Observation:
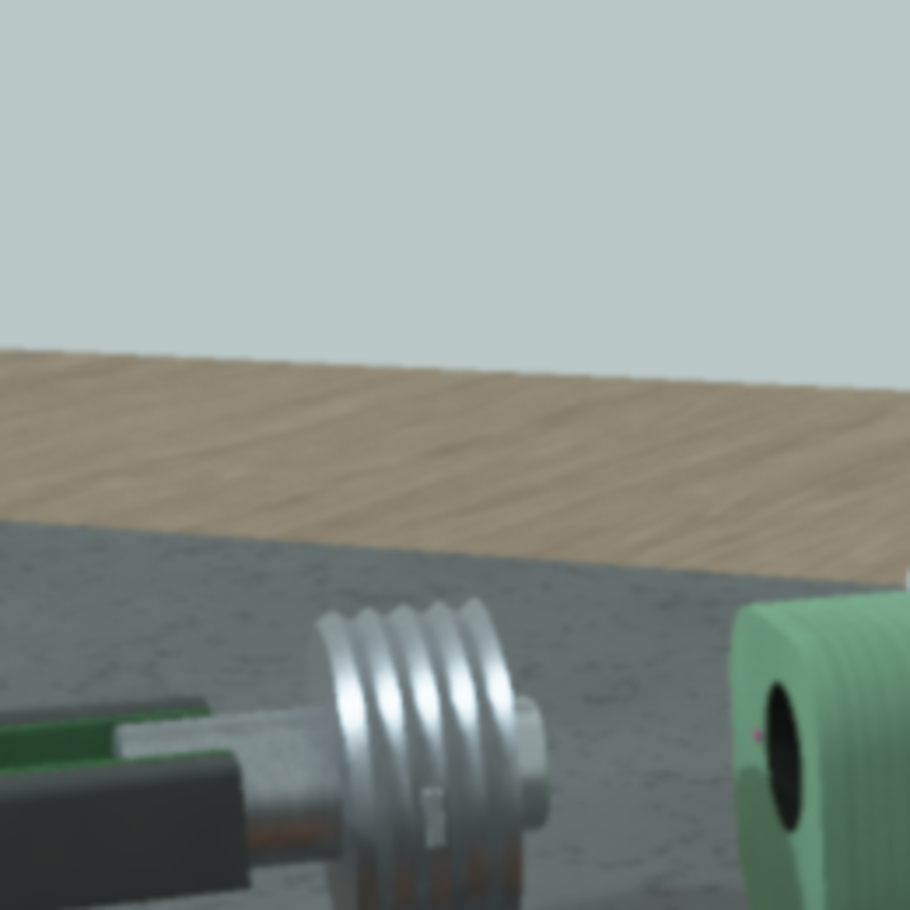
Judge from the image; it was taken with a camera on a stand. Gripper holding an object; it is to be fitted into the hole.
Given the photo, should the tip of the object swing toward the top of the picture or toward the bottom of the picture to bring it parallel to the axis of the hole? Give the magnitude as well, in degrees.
0 degrees
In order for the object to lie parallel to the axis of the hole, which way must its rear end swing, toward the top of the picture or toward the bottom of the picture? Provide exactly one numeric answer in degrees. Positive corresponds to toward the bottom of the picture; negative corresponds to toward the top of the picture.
0
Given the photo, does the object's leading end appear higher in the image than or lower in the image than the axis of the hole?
higher
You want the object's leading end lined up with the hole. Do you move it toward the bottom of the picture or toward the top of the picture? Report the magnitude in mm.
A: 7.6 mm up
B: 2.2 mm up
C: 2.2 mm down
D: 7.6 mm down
C
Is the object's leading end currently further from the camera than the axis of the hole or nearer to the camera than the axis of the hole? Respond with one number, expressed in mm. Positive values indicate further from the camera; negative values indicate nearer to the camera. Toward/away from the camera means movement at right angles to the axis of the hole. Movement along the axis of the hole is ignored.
11.9
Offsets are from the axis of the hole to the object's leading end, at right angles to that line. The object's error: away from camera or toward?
Away from the camera.
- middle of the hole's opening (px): (783, 756)
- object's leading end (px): (536, 763)
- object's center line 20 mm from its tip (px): (379, 779)
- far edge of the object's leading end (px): (525, 764)
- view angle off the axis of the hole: 76 degrees
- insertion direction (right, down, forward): [0.97, -0.11, 0.23]
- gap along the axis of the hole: 29.0 mm
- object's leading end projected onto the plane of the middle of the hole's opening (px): (760, 741)
